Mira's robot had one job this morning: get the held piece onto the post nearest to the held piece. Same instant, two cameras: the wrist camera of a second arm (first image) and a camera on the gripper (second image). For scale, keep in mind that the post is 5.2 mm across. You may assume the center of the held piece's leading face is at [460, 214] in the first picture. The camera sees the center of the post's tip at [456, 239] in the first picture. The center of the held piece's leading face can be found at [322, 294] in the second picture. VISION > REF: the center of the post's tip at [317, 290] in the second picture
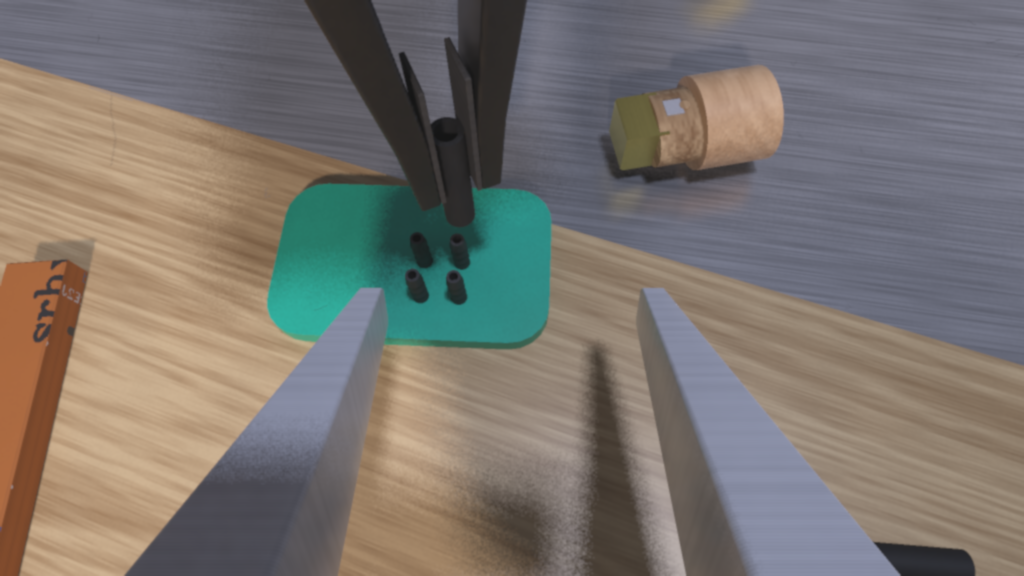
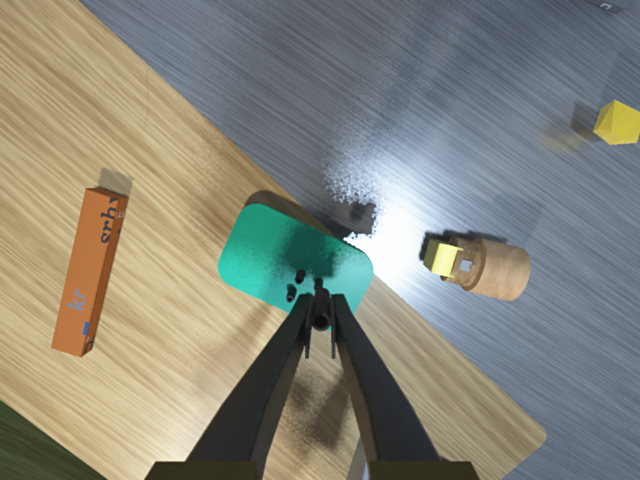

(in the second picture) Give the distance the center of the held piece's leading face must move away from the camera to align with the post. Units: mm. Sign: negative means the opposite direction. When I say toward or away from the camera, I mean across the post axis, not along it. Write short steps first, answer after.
The second picture: leading end at [322, 294], post at [317, 290]
The first picture: leading end at [460, 214], post at [456, 239]
Let g be the gap along the axis, d the offset away from the second picture's camera, and s the offset to the right in the second picture
s ≈ 2.5 mm
In the second picture it looks 2.1 mm out along the axis: 0.32 g + 0.95 d - 0.02 s = 2.1
In the first picture it looks 6.4 mm out along the axis: 0.48 g - 0.88 d + 0.05 s = 6.4
Solving: g = 10.6 mm, d = -1.3 mm
Answer: 1.3
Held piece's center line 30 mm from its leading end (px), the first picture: [448, 146]
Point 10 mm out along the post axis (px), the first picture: [453, 222]
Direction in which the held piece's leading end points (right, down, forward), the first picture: [0.01, 0.41, 0.91]
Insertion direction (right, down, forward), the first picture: [0.02, 0.39, 0.92]
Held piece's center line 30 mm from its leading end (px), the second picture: [321, 317]
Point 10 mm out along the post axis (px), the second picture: [317, 296]
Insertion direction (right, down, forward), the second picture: [0.02, -0.17, 0.98]
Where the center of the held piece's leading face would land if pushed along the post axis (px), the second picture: [322, 288]
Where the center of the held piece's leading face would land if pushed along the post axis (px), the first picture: [464, 233]
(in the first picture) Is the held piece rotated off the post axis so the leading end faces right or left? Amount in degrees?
Left, 1 deg
